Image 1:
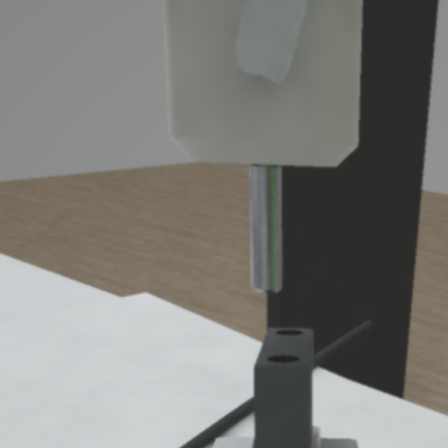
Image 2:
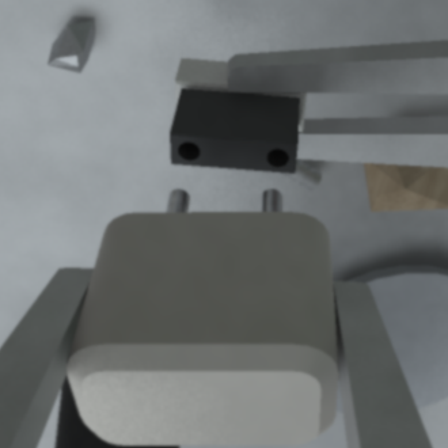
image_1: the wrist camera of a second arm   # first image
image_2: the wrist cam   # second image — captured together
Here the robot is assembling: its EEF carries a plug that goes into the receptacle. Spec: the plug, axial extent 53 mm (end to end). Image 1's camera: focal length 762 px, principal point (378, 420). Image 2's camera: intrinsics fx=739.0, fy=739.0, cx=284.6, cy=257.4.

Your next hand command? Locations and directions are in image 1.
Twist the plug 4° clockwise, as seen from its tail end. Shift the plug 3.1 mm right and 0.9 mm to the near side. Then slide it straight in.
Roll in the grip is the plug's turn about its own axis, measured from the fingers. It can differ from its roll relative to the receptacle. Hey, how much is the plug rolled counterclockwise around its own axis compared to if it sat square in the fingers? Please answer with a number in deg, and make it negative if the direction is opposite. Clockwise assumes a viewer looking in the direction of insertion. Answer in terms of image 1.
4
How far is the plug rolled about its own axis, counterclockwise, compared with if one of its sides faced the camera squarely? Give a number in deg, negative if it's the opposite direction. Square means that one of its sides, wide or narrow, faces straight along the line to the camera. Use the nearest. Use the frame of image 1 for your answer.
0
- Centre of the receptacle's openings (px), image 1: (286, 344)
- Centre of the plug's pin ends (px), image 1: (266, 279)
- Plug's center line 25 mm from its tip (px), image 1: (265, 107)
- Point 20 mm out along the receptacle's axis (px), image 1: (286, 216)
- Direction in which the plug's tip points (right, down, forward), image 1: [-0.04, 0.94, 0.34]
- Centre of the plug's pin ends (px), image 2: (225, 195)
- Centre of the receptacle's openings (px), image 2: (233, 154)
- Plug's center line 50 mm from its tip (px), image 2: (205, 392)
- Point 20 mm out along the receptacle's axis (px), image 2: (225, 214)
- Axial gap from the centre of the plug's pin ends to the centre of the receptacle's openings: 10.3 mm
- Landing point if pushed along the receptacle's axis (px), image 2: (230, 166)
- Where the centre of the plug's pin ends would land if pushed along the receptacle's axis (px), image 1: (267, 343)
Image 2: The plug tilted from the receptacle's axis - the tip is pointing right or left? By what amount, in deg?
Left, 2°
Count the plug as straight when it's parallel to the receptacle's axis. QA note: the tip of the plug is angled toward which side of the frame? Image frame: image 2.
Left
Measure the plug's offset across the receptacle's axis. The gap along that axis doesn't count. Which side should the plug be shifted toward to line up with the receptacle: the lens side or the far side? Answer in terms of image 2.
the lens side
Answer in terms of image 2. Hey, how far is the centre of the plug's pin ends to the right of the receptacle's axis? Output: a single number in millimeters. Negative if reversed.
-0.4
